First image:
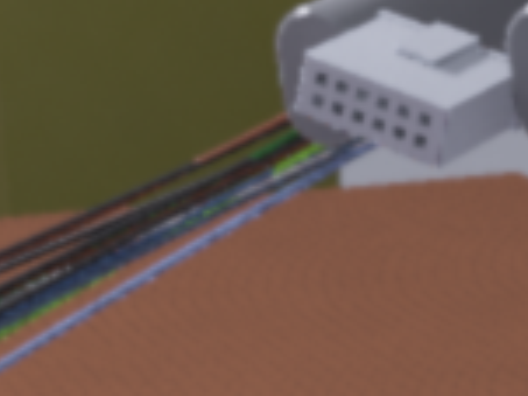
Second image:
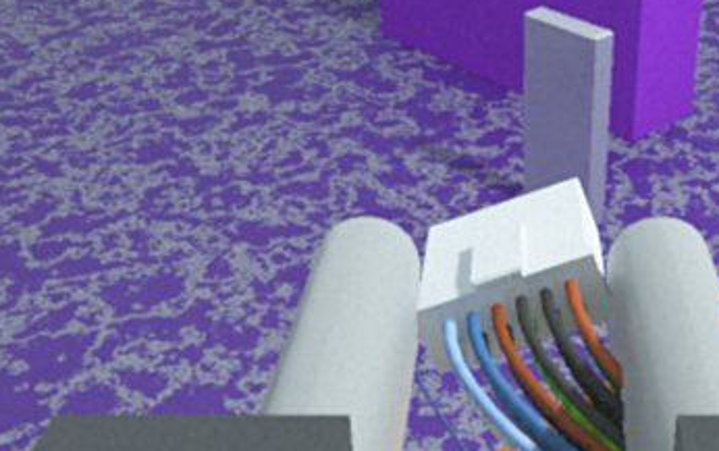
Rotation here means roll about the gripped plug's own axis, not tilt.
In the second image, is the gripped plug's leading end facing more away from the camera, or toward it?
away
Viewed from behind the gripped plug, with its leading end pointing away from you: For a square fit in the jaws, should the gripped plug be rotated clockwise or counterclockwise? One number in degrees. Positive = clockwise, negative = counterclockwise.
20
